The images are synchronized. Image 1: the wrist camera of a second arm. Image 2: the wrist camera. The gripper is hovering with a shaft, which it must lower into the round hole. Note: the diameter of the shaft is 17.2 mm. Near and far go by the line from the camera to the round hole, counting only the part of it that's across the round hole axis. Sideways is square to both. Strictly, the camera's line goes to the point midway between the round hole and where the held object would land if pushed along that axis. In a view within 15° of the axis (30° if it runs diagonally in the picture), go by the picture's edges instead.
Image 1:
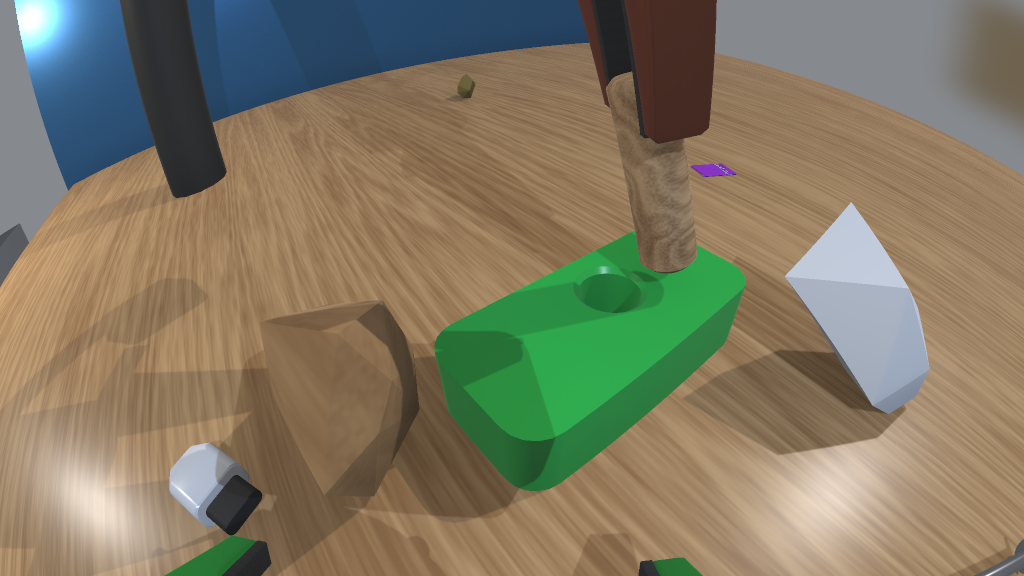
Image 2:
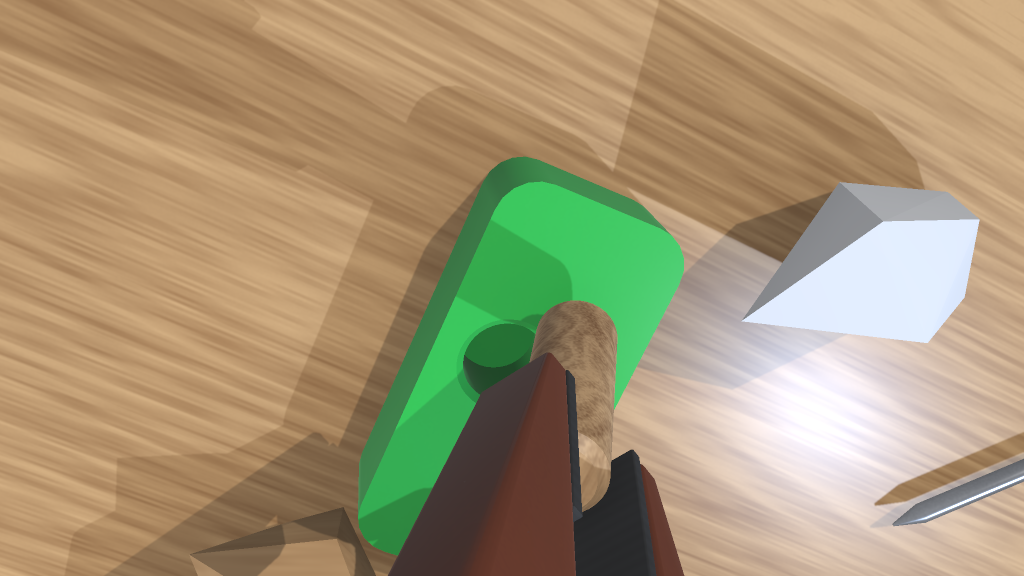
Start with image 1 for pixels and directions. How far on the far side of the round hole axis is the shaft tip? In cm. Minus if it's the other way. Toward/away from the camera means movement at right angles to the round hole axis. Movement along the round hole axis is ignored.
0.77
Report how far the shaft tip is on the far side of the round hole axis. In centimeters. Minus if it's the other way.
0.77
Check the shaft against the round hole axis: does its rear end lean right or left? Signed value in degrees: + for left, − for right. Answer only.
14.7
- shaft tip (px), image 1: (668, 260)
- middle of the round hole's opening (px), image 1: (610, 288)
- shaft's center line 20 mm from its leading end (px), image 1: (660, 199)
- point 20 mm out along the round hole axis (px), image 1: (617, 228)
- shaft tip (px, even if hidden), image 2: (577, 333)
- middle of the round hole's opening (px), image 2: (506, 365)
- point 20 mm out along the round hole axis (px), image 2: (518, 406)
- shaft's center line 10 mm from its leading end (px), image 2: (574, 354)
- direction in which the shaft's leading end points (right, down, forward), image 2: [0.12, -0.39, 0.91]
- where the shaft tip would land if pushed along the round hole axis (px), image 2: (570, 319)
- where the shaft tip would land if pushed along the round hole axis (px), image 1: (664, 281)
